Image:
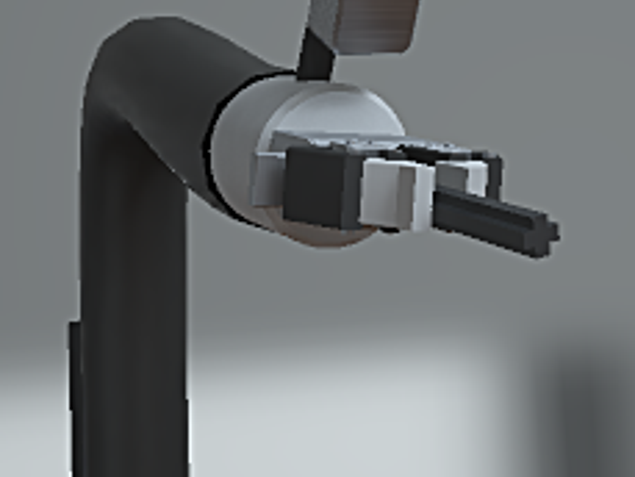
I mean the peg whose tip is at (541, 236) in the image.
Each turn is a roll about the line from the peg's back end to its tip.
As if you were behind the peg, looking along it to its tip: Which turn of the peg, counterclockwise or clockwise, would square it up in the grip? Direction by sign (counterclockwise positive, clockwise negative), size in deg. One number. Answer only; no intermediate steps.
12

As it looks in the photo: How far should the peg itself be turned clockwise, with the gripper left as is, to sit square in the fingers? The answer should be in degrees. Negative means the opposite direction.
12

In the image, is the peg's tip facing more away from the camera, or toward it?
Toward
